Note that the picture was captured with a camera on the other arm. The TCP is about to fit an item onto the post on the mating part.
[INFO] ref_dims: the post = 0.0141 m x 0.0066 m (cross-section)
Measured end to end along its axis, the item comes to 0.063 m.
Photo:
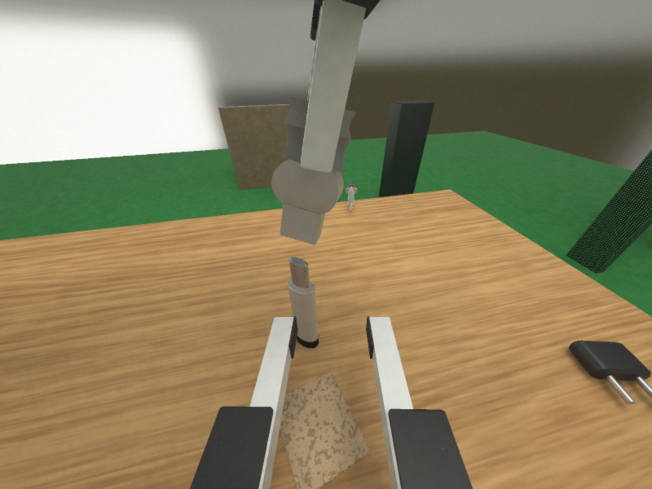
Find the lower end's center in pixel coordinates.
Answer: [300, 235]

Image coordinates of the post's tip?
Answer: [297, 259]

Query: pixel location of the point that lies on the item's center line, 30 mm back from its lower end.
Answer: [309, 182]

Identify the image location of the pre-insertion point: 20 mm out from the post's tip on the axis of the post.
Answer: [294, 233]

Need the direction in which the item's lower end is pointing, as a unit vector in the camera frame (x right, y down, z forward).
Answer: [-0.20, 0.84, 0.50]

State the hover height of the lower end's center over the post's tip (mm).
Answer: 20 mm

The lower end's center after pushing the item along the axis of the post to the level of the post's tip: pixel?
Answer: [303, 261]

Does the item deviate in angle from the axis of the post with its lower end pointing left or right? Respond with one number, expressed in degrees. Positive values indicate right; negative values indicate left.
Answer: -13

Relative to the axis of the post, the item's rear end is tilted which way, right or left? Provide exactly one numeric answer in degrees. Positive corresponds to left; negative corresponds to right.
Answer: -13

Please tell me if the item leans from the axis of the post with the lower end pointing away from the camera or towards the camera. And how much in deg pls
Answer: Towards, 4°

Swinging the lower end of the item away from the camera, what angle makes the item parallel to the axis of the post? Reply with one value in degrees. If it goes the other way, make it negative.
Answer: 4

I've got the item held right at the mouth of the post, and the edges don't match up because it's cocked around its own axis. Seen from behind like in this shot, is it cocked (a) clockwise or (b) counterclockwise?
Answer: b

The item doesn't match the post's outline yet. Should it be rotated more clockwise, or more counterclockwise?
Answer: It should be rotated more clockwise.

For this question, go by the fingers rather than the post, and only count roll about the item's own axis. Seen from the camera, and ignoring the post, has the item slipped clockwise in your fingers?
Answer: Yes

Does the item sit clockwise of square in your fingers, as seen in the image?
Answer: Yes

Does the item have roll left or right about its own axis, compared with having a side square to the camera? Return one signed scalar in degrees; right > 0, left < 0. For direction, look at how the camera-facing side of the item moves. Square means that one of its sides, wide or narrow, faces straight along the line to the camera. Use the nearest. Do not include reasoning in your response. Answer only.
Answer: -13
